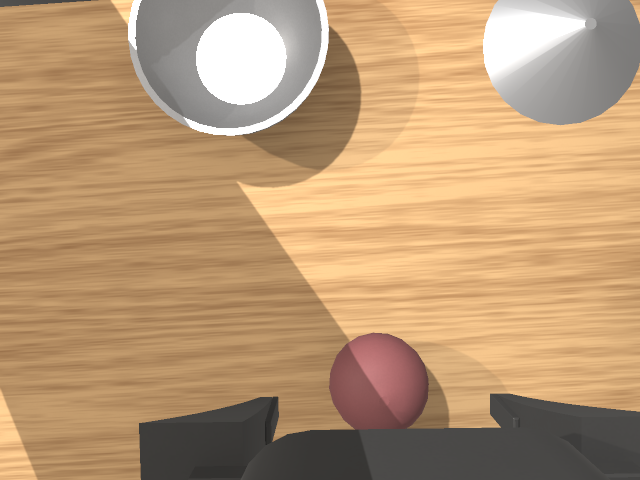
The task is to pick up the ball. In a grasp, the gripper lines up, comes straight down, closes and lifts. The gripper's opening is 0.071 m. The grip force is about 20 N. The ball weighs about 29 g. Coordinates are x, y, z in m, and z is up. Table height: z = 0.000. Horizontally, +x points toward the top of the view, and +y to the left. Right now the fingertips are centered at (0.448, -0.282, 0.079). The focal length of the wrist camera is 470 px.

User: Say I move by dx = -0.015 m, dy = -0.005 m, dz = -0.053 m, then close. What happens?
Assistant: It's held firmly, and lifts cleanly.

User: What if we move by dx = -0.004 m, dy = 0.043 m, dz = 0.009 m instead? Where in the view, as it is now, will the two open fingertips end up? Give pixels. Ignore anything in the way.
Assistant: (142, 427) and (362, 424)

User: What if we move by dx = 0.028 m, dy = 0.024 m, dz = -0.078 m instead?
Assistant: (247, 292) and (388, 289)
